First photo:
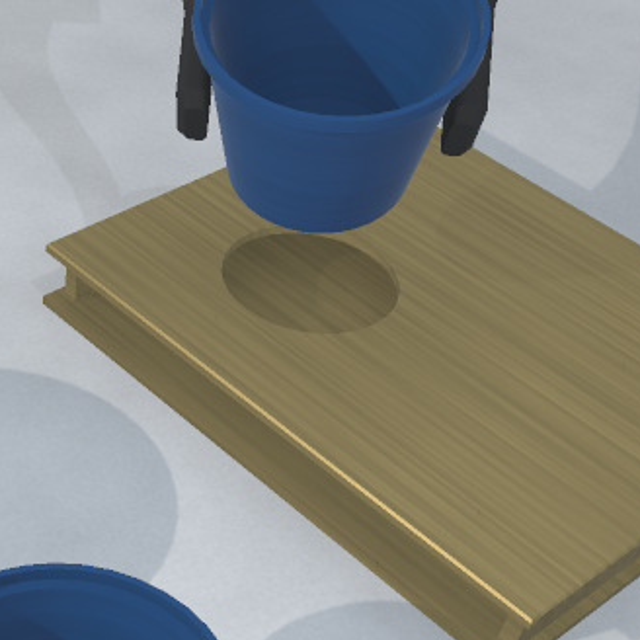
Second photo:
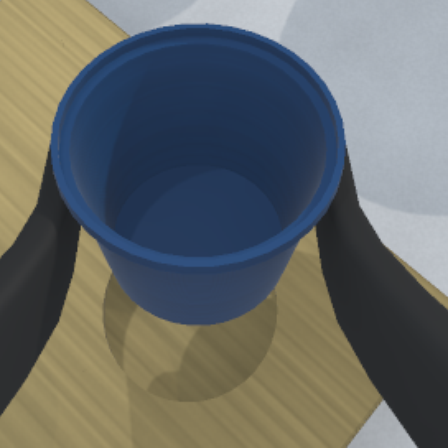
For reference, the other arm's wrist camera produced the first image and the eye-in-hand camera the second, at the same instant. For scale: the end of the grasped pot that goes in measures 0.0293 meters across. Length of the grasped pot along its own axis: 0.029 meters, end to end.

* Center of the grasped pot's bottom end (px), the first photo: (318, 163)
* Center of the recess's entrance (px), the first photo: (310, 277)
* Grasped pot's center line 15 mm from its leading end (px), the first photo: (329, 90)
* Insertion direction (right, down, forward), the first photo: [-0.06, 0.66, 0.75]
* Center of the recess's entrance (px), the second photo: (189, 307)
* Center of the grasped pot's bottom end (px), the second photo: (197, 239)
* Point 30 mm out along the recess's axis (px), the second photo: (174, 264)
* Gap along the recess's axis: 25 mm
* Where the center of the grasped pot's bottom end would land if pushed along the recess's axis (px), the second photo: (207, 278)
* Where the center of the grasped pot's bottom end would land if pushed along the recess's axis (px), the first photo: (290, 291)
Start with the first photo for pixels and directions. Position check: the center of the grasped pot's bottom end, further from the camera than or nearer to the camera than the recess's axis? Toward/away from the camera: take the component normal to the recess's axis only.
Nearer
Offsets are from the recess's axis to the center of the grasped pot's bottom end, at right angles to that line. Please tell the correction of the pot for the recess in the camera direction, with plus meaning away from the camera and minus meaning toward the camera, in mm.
+5 mm
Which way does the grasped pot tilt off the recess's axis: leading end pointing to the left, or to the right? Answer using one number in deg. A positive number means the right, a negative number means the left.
3
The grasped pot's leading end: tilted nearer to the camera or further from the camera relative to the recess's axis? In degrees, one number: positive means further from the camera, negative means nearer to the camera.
15
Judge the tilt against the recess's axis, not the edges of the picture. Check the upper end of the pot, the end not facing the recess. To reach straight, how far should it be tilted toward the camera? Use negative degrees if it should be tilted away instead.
-15°
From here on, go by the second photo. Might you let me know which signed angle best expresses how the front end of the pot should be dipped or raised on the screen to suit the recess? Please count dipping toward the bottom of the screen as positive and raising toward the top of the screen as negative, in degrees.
-14°
